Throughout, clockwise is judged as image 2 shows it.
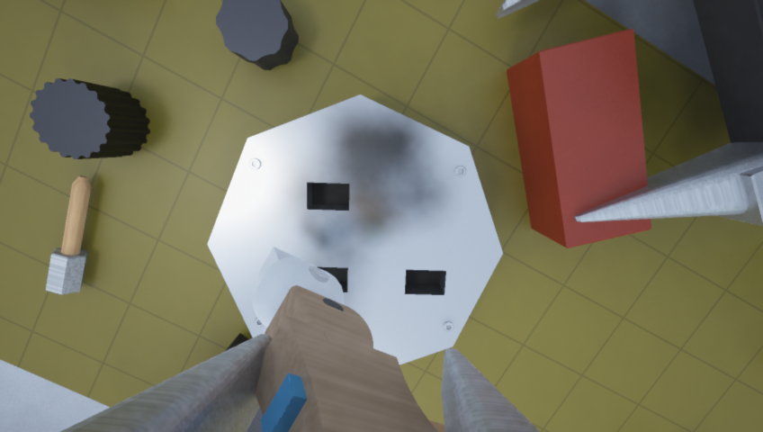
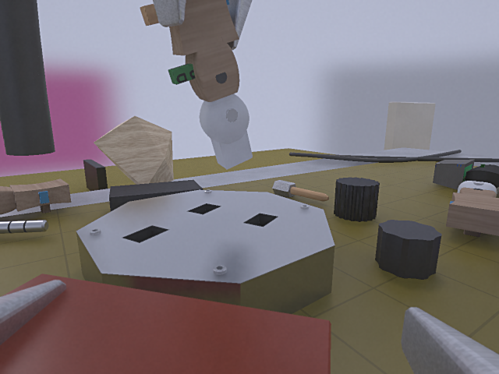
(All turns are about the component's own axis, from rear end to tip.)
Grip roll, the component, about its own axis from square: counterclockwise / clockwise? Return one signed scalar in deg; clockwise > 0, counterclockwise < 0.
31
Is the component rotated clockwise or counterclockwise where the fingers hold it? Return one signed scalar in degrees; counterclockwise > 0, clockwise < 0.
-31
